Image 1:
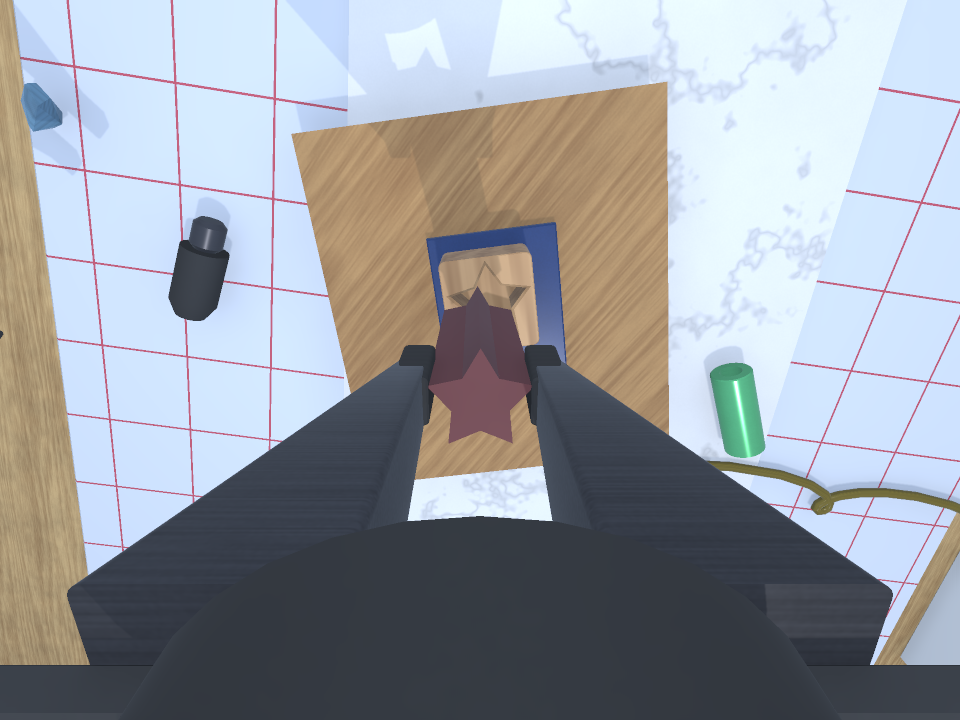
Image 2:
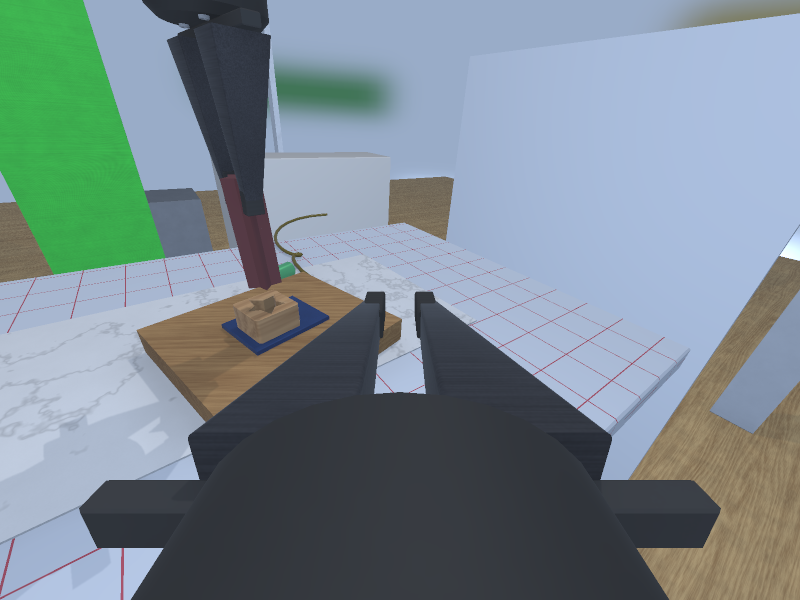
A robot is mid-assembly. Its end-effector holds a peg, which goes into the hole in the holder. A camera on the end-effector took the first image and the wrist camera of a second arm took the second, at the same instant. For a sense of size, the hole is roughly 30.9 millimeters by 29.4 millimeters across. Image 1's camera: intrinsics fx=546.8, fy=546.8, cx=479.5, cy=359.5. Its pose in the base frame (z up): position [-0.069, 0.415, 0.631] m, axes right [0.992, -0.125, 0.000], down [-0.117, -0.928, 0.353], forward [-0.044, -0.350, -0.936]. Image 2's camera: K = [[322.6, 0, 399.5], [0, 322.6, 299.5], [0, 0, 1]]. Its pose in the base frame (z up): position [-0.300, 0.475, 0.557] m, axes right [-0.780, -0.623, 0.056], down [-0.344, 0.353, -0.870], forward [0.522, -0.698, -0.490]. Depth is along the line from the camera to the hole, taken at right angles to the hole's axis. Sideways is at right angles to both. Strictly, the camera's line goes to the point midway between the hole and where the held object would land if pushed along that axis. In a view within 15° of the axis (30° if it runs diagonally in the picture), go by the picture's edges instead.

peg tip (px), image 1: (477, 320)
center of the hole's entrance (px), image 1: (489, 304)
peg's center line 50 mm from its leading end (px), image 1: (479, 361)
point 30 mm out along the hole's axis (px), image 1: (491, 326)
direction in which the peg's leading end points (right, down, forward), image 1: [-0.01, -0.30, 0.95]
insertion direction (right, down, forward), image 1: [0.00, -0.35, 0.94]
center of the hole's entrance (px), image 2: (265, 303)
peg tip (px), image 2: (265, 283)
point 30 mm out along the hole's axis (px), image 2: (260, 271)
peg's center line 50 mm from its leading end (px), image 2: (250, 221)
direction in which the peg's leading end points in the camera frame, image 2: [-0.01, 0.86, 0.52]
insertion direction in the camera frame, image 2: [-0.06, 0.87, 0.49]
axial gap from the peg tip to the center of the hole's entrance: 21.2 mm
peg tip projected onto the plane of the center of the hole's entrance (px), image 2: (268, 306)
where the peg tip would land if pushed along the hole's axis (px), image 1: (477, 305)

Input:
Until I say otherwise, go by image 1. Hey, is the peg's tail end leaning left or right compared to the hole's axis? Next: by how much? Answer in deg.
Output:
right, 1°

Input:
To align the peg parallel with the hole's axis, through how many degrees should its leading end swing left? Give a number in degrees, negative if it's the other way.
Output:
-1

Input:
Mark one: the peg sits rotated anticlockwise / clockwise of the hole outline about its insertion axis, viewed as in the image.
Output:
clockwise

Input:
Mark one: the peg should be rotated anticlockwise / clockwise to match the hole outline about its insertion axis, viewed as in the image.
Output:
anticlockwise

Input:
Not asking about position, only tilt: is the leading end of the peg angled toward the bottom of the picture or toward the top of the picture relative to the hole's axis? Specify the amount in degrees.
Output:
down, 3°

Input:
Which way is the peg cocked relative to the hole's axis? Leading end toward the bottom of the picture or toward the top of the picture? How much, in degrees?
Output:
down, 3°

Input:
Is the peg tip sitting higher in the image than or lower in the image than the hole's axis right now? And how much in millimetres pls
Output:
lower, 0.4 mm

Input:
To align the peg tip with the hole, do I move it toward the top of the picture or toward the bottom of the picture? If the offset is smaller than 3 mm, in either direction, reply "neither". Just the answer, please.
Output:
neither

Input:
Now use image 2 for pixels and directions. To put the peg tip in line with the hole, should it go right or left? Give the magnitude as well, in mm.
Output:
left, 2.1 mm

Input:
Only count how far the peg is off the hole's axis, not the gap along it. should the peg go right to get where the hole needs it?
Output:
no
